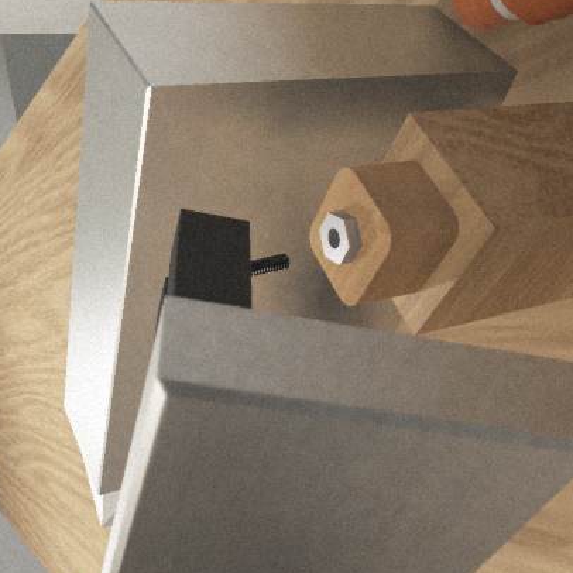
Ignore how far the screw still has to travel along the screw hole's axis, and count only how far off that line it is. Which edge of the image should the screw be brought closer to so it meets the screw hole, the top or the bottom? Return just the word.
top
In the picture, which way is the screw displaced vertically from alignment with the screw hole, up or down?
Down
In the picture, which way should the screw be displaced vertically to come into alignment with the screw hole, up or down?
Up
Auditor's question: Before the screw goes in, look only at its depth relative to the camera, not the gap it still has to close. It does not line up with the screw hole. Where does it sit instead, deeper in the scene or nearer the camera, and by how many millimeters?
Deeper in the scene, 6.0 mm
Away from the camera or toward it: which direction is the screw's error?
Away from the camera.
